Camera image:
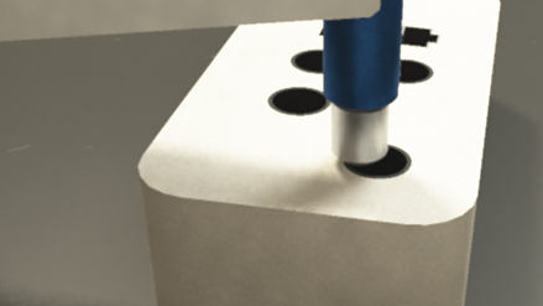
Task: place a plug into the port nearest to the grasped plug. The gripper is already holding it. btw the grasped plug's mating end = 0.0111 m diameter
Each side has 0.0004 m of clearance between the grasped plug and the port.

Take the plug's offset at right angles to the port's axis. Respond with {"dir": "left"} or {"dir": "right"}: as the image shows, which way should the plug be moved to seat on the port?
{"dir": "right"}
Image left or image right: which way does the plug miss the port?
Image left
